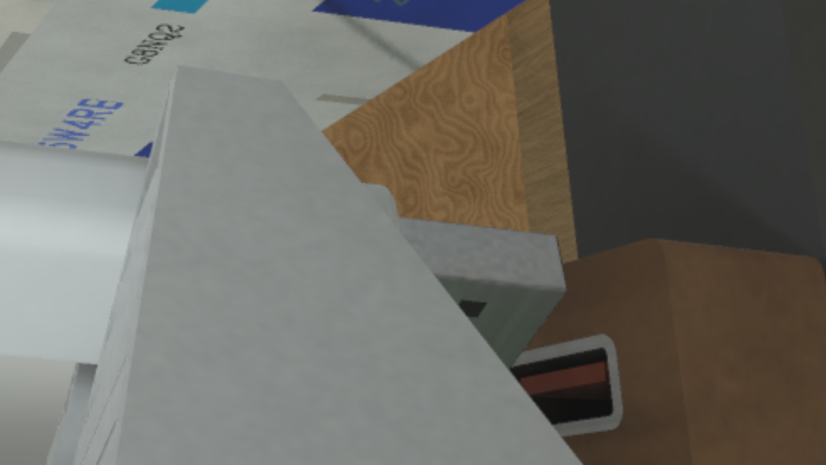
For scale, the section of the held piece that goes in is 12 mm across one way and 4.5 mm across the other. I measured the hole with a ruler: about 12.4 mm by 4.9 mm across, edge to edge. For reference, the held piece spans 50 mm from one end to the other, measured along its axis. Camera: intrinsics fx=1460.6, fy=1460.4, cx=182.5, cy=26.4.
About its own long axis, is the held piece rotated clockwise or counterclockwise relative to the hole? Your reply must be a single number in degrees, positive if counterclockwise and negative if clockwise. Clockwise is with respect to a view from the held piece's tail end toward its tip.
20
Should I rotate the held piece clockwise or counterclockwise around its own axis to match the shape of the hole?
Clockwise
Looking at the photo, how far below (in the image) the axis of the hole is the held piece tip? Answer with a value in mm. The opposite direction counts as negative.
-5.7
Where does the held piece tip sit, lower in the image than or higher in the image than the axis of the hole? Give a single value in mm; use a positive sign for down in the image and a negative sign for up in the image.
-5.7
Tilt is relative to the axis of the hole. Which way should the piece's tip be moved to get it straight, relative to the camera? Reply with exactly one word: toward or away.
away
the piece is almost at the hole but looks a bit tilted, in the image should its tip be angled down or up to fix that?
its tip should be angled up.
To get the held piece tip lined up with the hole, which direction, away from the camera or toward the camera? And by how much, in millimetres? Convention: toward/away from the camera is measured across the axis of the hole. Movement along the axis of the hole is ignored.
Away, 7.9 mm
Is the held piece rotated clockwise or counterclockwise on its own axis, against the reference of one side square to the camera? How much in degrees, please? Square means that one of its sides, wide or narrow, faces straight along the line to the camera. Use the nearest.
Counterclockwise, 33°
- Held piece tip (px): [531, 308]
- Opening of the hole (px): [554, 391]
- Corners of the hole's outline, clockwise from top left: [500, 369], [606, 346], [614, 415], [506, 432]
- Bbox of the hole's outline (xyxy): [500, 346, 614, 432]
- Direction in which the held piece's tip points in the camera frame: [0.98, 0.13, 0.14]
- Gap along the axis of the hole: 8.8 mm
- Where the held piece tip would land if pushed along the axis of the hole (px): [629, 316]
